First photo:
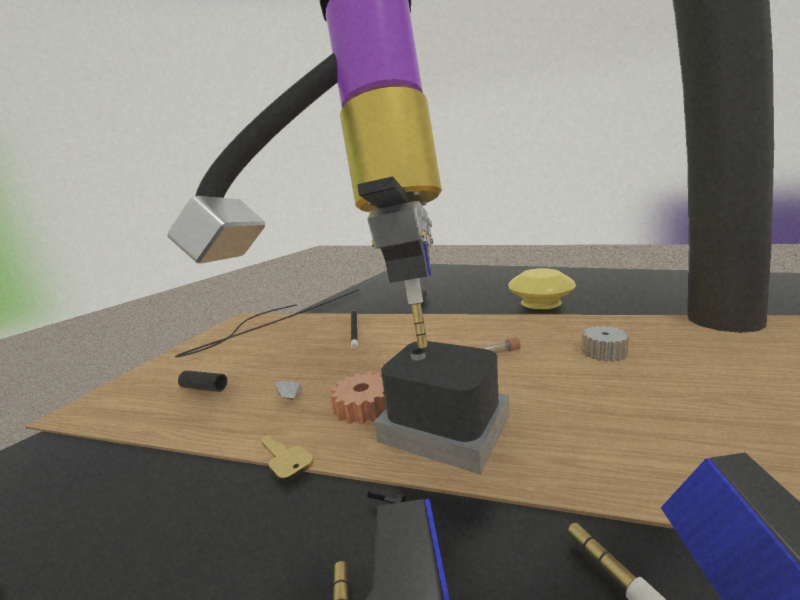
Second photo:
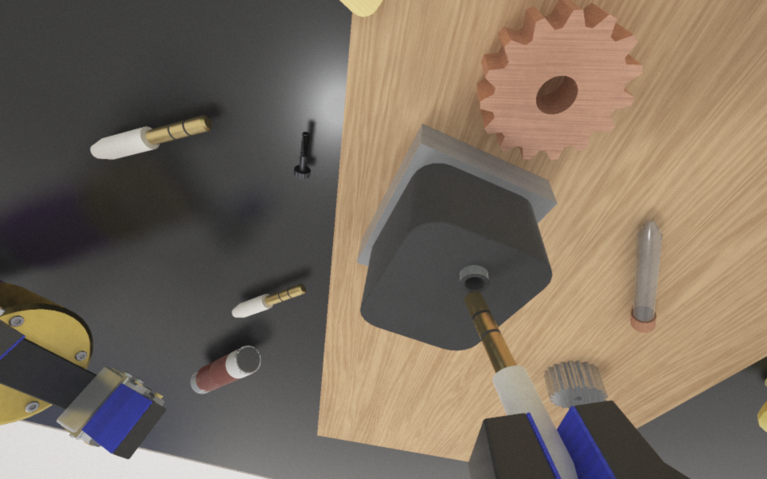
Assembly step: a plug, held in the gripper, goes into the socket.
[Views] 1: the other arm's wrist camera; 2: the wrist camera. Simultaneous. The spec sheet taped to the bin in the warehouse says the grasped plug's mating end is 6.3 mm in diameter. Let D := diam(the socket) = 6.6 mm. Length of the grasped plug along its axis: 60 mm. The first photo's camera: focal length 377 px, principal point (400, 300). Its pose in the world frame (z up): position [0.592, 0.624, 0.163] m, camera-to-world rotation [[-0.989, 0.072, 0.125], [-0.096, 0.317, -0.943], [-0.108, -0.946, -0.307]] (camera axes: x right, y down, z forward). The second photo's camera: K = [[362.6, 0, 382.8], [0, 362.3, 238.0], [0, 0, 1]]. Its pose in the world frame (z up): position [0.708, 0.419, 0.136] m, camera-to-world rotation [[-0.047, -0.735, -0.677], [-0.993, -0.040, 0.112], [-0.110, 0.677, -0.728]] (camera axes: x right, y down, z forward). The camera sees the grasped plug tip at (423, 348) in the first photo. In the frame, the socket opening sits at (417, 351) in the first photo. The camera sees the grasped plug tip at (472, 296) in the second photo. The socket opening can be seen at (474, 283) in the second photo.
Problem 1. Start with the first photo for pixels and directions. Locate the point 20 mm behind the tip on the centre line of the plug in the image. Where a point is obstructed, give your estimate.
(418, 318)
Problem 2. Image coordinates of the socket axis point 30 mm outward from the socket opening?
(413, 308)
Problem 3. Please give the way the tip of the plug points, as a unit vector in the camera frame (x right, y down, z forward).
[0.17, 0.99, 0.05]
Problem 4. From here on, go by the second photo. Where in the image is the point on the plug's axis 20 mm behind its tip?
(495, 345)
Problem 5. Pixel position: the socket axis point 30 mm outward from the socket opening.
(482, 367)
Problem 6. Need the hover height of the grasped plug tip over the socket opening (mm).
2.3 mm
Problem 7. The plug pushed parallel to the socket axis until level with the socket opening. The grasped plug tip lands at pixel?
(471, 290)
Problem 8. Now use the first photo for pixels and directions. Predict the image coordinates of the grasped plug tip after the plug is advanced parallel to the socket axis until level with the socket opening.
(423, 351)
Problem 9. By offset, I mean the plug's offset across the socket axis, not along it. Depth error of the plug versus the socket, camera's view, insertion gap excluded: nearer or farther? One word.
nearer
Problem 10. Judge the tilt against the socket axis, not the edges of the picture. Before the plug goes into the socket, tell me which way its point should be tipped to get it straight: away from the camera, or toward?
Away
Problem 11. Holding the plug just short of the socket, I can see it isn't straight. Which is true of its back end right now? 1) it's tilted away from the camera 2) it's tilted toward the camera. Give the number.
1
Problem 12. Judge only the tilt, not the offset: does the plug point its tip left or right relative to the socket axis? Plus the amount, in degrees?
right, 4°
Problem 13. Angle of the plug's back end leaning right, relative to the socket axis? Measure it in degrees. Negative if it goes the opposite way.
-4
